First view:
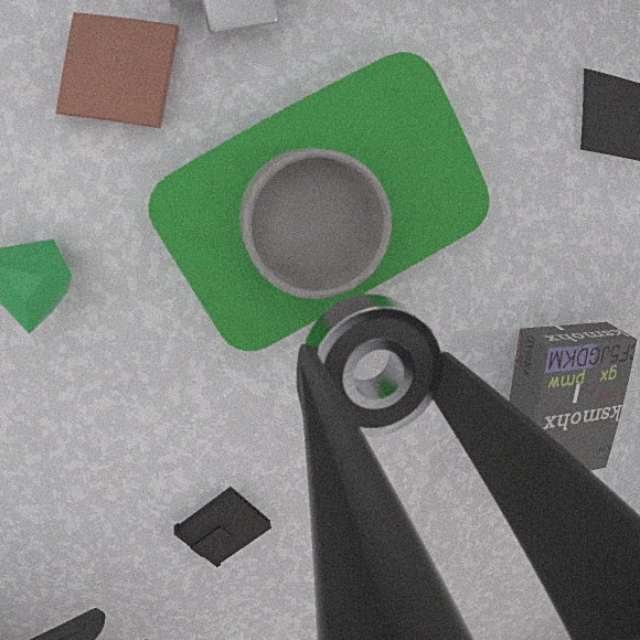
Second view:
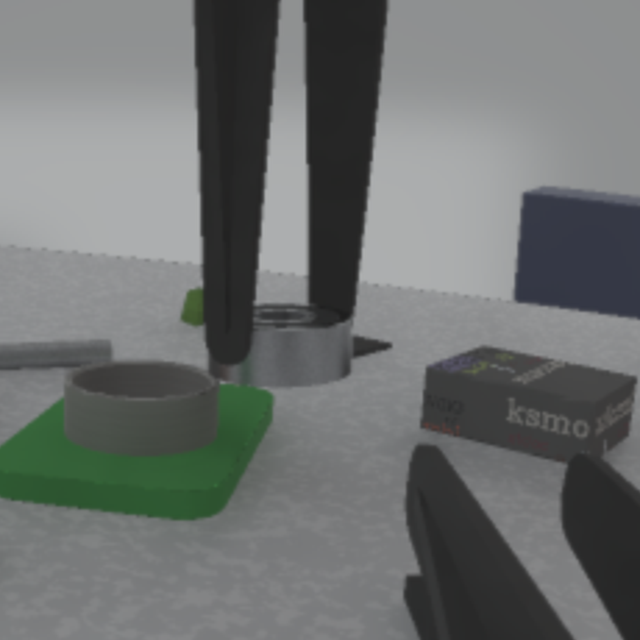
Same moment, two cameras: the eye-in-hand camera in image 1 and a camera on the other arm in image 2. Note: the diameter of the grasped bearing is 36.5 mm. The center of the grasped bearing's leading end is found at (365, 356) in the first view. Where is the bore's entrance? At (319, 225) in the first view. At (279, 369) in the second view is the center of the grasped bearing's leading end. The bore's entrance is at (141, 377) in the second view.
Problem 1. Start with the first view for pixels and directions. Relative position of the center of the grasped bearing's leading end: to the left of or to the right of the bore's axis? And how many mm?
Right, 14.0 mm
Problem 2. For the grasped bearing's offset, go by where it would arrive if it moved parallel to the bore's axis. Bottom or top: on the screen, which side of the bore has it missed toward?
bottom
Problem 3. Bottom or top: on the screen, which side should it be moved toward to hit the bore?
top
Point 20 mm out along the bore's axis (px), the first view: (337, 239)
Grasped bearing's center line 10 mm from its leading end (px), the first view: (374, 369)
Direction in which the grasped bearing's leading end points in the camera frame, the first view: [0.00, -0.29, 0.96]
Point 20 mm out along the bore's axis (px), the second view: (143, 304)
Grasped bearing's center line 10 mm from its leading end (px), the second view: (279, 331)
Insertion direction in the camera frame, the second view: [-0.03, 0.96, 0.29]
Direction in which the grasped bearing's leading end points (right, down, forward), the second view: [0.02, 0.96, 0.28]
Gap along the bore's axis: 7.0 mm
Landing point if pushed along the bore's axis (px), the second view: (278, 396)
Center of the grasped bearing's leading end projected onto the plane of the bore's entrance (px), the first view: (359, 347)
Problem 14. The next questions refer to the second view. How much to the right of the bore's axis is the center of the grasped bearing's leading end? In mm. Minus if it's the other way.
35.9
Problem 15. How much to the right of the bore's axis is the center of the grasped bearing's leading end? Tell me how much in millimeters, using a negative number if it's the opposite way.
35.9
